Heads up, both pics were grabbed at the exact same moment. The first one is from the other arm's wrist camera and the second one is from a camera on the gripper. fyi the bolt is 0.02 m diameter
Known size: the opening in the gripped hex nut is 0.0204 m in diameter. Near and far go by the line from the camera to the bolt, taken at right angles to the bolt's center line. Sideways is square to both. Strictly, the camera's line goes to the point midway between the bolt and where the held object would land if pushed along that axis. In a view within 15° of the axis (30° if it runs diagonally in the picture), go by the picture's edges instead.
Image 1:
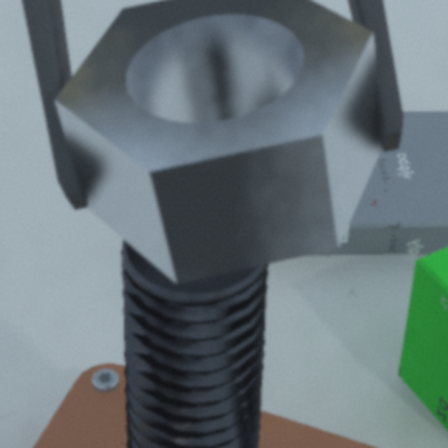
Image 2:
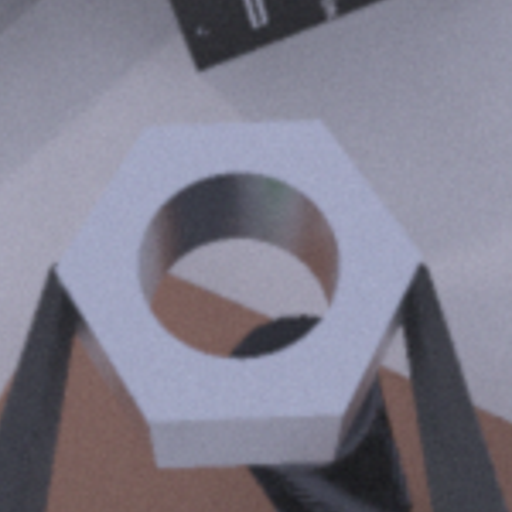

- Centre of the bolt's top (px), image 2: (296, 389)
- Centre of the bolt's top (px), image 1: (195, 243)
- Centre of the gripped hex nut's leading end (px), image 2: (239, 322)
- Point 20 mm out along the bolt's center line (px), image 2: (271, 329)
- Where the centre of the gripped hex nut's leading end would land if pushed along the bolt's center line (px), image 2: (258, 363)
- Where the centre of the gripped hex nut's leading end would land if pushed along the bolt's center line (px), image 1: (232, 259)
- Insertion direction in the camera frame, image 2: [0.17, 0.47, 0.86]
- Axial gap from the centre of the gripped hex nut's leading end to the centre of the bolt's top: 13.8 mm
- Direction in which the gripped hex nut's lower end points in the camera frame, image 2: [0.00, 0.48, 0.88]
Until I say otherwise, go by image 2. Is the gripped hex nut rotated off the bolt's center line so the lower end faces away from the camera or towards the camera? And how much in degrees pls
Away, 4 degrees
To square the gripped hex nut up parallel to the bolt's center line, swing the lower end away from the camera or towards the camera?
Towards
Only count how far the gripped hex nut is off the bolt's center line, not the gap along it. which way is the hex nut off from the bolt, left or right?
left
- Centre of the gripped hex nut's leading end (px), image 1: (235, 177)
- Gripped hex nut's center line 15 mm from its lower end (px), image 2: (239, 270)
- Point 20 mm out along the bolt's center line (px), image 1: (196, 122)
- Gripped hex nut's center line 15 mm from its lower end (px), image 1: (217, 79)
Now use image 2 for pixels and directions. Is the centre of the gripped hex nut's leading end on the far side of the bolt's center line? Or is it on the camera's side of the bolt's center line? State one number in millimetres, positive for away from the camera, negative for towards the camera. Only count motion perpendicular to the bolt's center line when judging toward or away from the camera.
4.9
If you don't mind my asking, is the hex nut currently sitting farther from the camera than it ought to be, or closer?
farther
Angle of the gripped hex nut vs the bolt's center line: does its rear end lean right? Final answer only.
Yes
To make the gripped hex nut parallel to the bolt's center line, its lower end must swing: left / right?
Right
